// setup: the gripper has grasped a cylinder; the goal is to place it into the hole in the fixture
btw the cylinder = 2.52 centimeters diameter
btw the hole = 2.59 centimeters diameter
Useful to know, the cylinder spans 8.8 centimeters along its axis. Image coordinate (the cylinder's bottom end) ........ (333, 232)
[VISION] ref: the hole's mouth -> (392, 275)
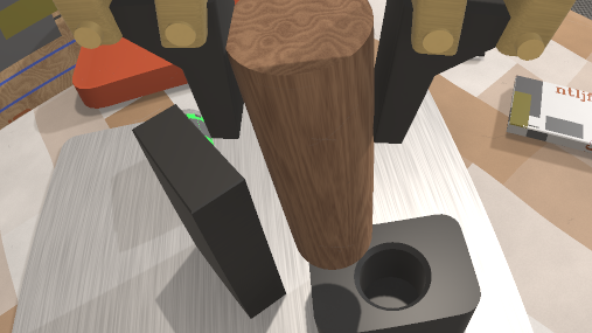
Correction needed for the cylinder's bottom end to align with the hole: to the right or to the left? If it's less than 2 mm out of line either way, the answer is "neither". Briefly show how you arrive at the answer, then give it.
Bottom at (333, 232), hole at (392, 275)
Gap along the axis ≈ 33.6 mm
Pushed straight in, it lands at (339, 279)
Its miss has a component of 53.6 px to the left
Scale that way ≈ 2.61 px/mm
Offset = 53.6 / 2.61 = 20.5 mm
Final answer: right

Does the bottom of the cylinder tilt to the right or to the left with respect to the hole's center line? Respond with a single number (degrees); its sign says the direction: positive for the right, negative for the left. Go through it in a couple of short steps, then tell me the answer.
Bottom at (333, 232)
50 mm back along its center line: (318, 146)
If it were straight, that would be at (316, 119)
The difference has a component of 2.6 px to the right
At about 4.26 px/mm, that's 2.6 / 4.26 = 0.6 mm
Its tail end leans asin(0.6 / 50) = 1° that way, so its bottom points to the left
Final answer: -1

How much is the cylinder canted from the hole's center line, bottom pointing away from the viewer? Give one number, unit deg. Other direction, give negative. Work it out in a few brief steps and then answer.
Bottom at (333, 232)
50 mm back along its center line: (318, 146)
If it were straight, that would be at (316, 119)
The difference has a component of 25.2 px toward the viewer
At about 3.02 px/mm, that's 25.2 / 3.02 = 8.3 mm
Its tail end leans asin(8.3 / 50) = 10° that way, so its bottom points away from the viewer
Final answer: +10
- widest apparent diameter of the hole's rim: 67 px
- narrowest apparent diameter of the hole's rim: 59 px
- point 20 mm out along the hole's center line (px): (394, 248)
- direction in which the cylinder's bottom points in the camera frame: [0.13, 0.56, 0.82]
